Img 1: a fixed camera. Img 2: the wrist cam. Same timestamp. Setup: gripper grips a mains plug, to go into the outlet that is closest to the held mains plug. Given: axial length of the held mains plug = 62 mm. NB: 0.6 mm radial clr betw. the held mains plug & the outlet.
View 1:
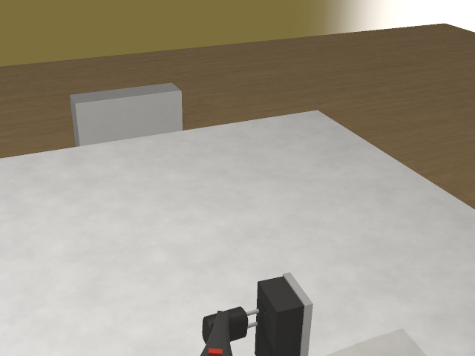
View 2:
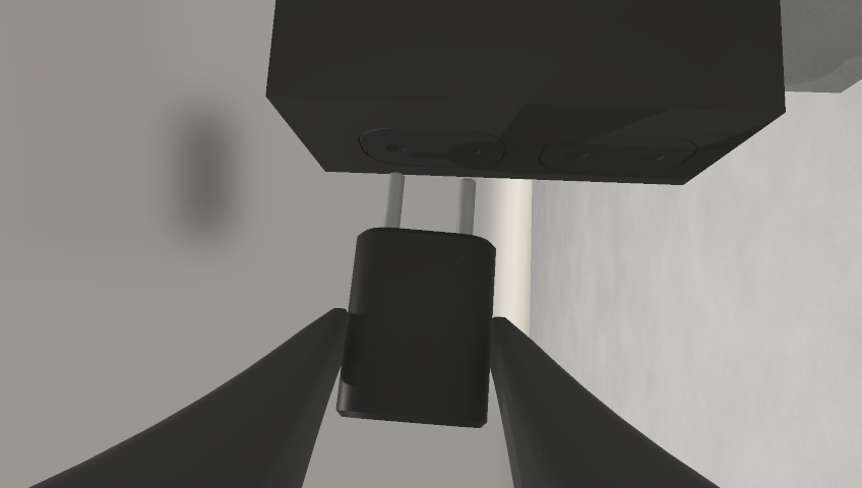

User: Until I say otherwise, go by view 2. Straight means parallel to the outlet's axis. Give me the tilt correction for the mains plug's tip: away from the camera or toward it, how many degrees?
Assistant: Toward the camera, 6.7°
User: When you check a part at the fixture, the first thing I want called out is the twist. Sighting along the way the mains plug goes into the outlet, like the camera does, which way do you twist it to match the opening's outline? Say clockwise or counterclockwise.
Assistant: counterclockwise
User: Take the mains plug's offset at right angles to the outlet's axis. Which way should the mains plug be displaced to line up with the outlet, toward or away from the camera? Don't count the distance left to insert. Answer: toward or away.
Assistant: toward
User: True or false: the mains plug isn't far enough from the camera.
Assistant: False
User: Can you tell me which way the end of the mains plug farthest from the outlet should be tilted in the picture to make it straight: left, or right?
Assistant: Right
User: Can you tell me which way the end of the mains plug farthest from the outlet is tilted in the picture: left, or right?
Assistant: Left
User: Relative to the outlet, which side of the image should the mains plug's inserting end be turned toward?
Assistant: Left
